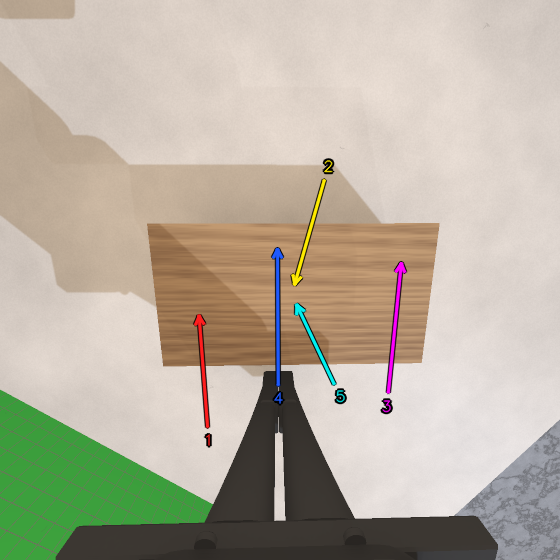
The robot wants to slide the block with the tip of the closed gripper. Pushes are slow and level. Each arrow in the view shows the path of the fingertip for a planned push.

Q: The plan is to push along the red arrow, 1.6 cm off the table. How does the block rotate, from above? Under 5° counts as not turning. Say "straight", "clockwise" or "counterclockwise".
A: clockwise

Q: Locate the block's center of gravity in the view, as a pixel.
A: (291, 288)
